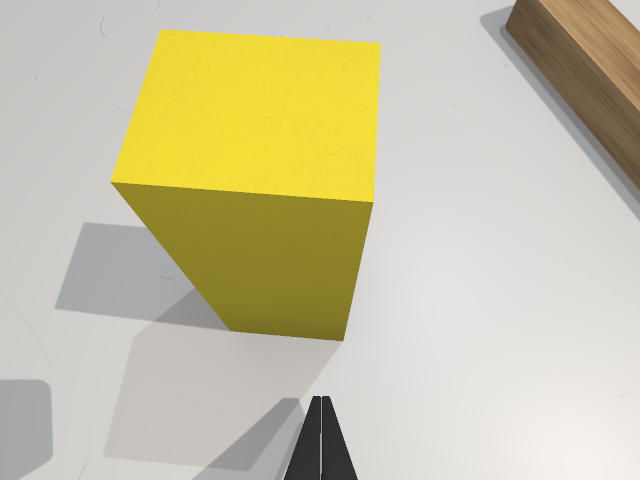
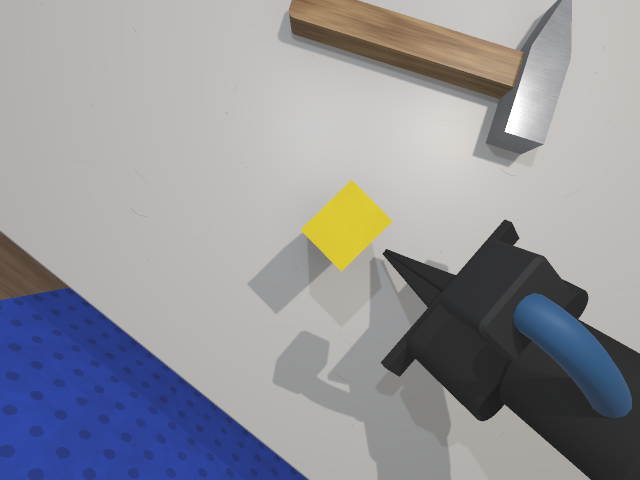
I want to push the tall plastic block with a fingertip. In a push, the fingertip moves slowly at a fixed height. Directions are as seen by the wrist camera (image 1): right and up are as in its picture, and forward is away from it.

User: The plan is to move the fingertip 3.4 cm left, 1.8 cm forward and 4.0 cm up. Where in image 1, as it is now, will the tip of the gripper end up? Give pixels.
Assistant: (223, 270)

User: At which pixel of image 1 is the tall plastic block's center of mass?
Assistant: (280, 234)

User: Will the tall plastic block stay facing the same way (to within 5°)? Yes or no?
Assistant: No
